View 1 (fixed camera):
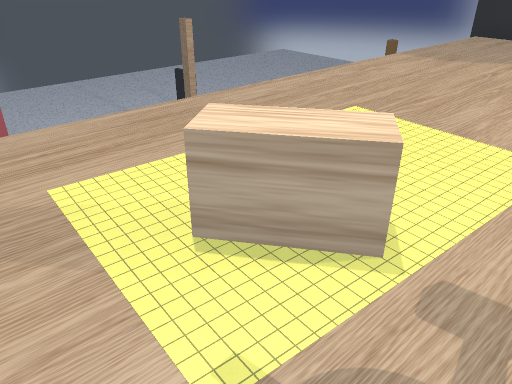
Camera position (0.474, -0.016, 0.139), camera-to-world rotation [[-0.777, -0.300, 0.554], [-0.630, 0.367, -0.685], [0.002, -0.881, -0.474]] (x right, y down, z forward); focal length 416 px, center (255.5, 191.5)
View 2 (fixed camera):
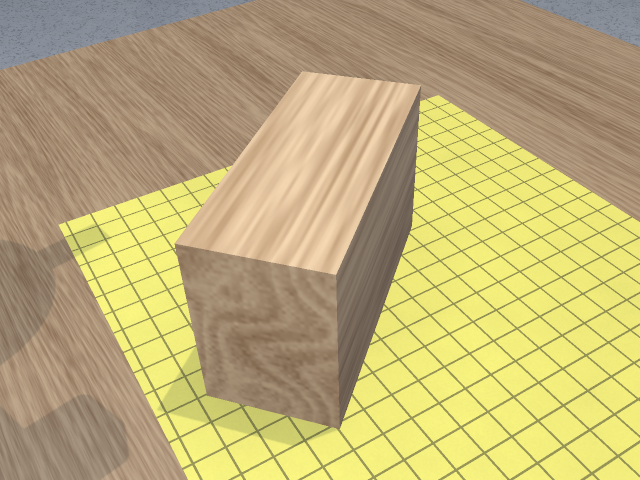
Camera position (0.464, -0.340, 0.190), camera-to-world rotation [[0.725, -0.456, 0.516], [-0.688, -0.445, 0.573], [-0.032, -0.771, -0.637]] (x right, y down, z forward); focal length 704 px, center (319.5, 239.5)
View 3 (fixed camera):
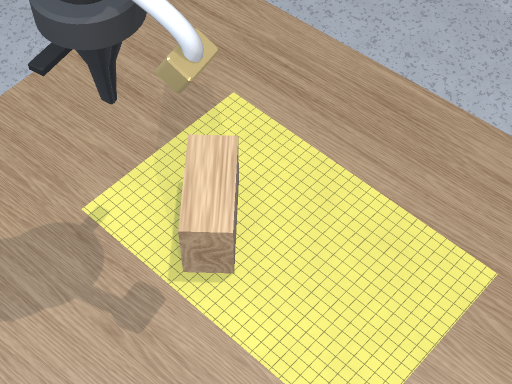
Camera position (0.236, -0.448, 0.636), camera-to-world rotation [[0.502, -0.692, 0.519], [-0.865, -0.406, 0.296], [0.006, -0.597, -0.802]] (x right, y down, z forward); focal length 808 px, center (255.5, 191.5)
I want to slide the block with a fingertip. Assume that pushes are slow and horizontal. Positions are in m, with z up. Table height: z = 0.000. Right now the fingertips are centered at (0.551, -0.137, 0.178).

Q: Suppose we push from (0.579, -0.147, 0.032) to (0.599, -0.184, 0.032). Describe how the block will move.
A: It slides, and turns clockwise by about 20° (seen from above).
